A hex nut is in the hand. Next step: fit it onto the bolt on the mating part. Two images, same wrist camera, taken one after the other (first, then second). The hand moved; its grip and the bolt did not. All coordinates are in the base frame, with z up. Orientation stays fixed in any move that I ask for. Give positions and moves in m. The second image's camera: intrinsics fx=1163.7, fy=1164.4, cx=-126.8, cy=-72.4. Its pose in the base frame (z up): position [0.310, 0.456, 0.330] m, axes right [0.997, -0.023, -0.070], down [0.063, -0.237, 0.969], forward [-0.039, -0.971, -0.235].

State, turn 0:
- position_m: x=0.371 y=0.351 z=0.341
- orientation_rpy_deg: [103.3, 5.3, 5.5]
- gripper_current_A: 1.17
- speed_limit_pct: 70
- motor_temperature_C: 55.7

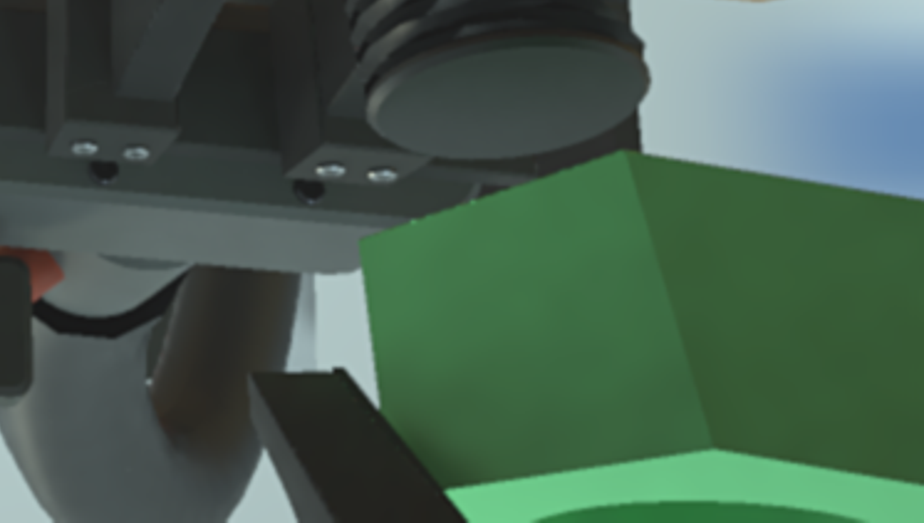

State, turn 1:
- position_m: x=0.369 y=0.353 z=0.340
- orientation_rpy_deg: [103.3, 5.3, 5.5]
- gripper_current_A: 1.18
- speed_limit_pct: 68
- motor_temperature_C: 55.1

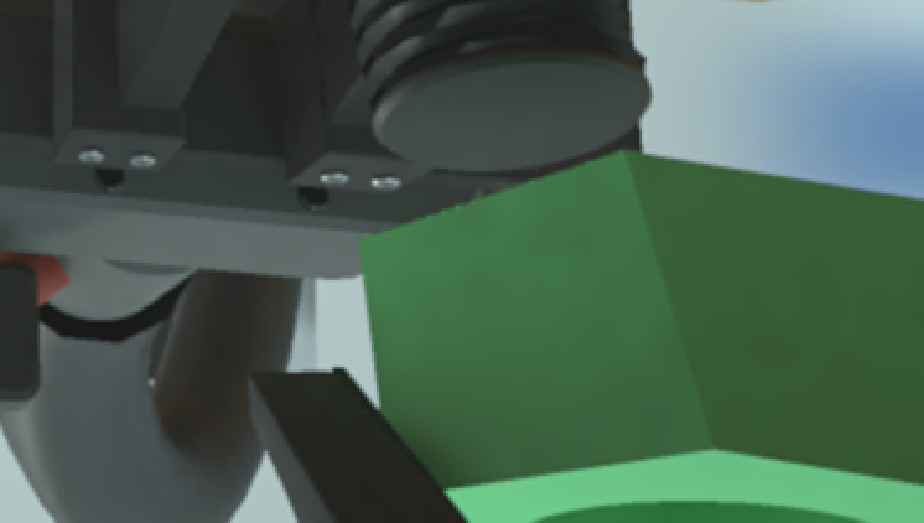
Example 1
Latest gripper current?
1.18 A
